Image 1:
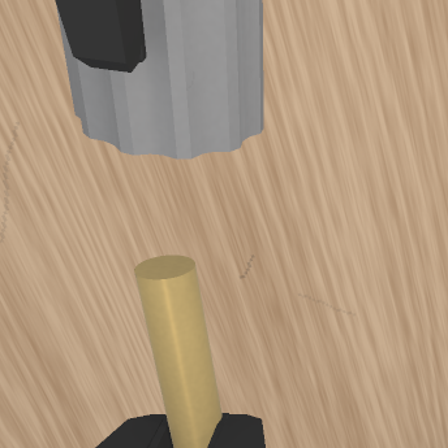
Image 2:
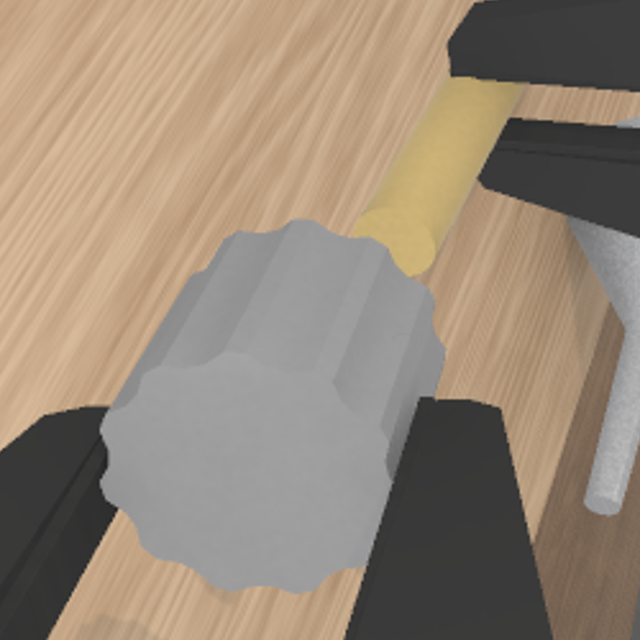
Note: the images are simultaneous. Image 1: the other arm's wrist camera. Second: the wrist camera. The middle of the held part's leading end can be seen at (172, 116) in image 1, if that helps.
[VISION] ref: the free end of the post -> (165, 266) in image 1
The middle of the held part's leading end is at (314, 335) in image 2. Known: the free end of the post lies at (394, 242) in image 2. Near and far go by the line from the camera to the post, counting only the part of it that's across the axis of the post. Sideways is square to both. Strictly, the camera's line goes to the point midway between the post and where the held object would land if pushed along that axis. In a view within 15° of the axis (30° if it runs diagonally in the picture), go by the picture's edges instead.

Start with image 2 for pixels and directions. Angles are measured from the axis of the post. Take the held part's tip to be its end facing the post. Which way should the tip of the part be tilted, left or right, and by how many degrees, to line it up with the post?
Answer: Right, 4 degrees
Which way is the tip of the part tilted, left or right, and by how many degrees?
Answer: Left, 4 degrees
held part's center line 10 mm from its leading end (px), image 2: (281, 409)
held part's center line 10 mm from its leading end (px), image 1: (164, 19)
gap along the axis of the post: 17.9 mm
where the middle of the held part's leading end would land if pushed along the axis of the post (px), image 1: (199, 269)
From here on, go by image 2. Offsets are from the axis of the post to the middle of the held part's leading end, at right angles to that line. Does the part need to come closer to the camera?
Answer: No.
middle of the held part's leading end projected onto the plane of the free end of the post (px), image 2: (393, 201)
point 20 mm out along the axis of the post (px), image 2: (307, 396)
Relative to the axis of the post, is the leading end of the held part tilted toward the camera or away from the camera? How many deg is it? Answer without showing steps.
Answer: 12° away
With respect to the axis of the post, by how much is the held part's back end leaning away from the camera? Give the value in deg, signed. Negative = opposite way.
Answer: -12
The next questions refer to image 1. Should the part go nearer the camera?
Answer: No
